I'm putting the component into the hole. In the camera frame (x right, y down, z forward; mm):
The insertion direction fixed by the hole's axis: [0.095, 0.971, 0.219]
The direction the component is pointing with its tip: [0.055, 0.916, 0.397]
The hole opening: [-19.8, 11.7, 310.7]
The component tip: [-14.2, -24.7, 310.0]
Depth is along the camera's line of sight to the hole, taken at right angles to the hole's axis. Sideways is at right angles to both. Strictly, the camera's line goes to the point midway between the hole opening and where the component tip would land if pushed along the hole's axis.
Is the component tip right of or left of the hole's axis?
Right

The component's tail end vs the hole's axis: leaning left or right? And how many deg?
Right, 1°

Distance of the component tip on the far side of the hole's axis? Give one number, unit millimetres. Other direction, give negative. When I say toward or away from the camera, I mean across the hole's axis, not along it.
6.6

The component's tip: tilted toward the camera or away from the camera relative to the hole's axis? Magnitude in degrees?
Away, 11°
